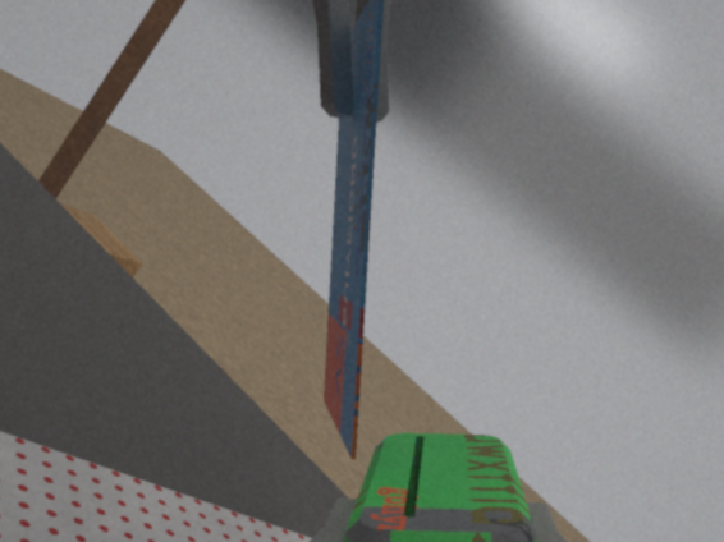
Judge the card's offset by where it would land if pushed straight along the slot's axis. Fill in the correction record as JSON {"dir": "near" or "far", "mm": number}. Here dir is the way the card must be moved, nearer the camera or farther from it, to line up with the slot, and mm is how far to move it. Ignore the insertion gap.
{"dir": "near", "mm": 24}
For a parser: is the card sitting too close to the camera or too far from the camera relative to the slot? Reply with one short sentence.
It is too far from the camera.
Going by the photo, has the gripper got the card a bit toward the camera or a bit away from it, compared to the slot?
A bit away from the camera, 24 mm.
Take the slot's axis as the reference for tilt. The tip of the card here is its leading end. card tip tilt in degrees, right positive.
-3.2
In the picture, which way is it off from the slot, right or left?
left
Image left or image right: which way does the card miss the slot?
Image left
